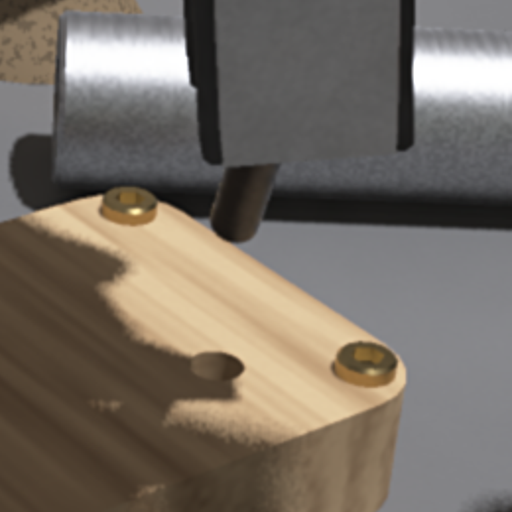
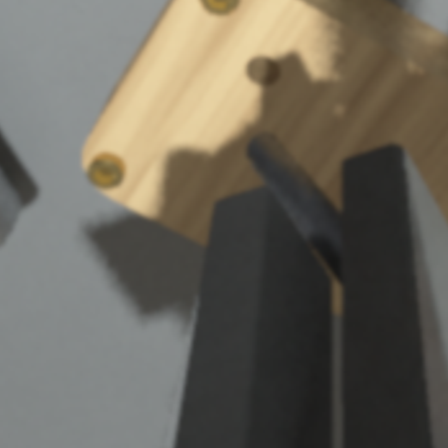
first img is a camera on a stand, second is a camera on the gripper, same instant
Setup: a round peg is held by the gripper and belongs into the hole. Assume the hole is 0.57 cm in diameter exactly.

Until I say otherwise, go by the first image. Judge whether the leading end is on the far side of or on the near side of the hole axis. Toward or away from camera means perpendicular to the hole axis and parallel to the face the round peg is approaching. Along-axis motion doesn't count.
Near side
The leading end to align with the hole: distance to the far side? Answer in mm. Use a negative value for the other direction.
3
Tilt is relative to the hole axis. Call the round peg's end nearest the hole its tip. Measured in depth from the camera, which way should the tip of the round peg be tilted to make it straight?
Toward the camera
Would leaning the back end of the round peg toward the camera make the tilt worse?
Yes
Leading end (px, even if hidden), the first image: [233, 224]
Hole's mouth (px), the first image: [216, 365]
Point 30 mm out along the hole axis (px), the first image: [244, 96]
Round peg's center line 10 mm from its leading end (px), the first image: [250, 171]
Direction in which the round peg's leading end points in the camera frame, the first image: [-0.12, 0.46, 0.88]
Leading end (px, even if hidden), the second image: [261, 148]
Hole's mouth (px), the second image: [263, 71]
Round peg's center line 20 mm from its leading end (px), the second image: [322, 223]
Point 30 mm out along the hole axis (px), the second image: [227, 228]
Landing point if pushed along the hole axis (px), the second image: [277, 66]
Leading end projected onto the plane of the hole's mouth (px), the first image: [217, 378]
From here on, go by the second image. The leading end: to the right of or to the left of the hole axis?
Right
